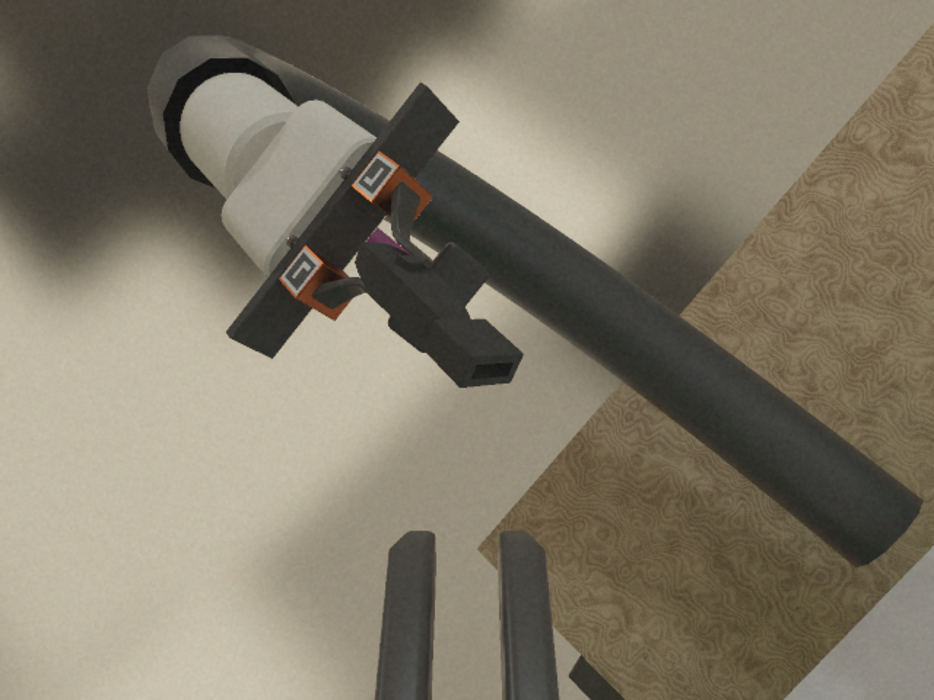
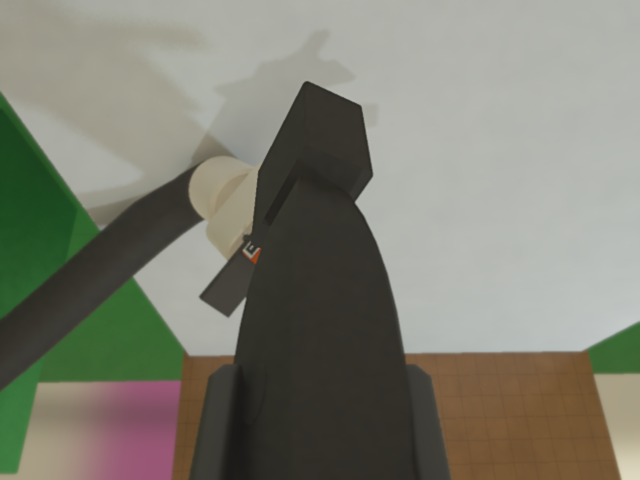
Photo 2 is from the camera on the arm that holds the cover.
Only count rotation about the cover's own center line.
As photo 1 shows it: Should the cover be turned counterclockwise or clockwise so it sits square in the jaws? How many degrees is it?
clockwise, 27 degrees
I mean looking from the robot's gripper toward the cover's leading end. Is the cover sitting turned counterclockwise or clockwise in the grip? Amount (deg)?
clockwise, 27 degrees
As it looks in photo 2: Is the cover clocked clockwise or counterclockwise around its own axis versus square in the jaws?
clockwise
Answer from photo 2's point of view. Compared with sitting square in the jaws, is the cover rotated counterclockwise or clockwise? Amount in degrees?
clockwise, 27 degrees
